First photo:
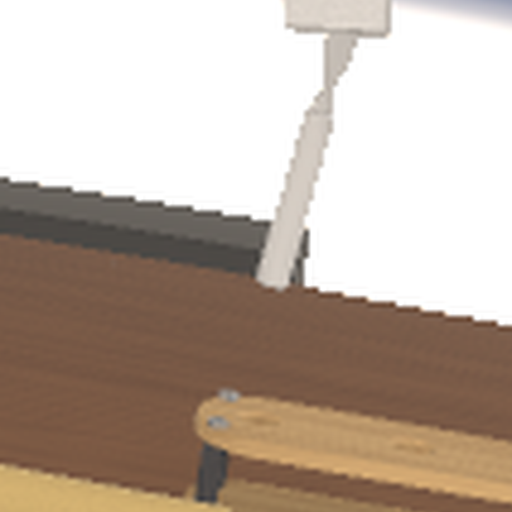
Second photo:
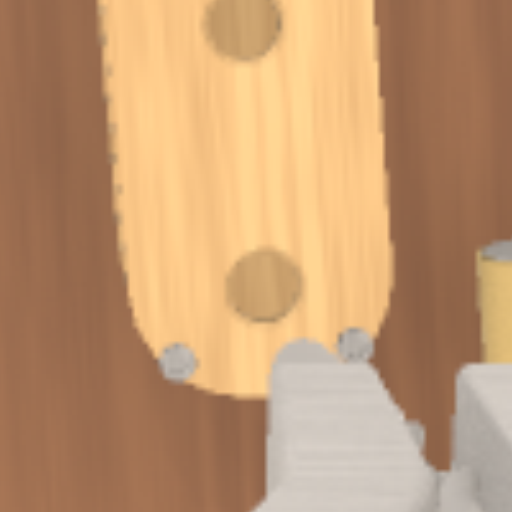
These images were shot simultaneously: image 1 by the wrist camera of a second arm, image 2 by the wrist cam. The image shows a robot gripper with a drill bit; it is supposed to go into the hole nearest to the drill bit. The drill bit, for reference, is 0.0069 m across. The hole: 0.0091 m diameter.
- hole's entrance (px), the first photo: x=260, y=418
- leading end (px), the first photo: x=271, y=285
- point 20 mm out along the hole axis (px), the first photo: x=275, y=330
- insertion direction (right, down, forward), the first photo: [-0.15, 0.95, 0.26]
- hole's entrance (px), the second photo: x=265, y=289
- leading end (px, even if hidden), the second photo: x=302, y=369
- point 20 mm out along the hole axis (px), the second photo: x=289, y=325
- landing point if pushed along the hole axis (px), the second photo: x=266, y=309
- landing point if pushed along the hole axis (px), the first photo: x=248, y=416

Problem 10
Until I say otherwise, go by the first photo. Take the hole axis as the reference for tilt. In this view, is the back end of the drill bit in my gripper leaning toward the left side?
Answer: No

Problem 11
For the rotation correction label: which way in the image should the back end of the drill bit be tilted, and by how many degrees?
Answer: Left, 6°

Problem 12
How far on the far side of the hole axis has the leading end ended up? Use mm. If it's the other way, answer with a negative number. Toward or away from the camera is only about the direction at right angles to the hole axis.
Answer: 0
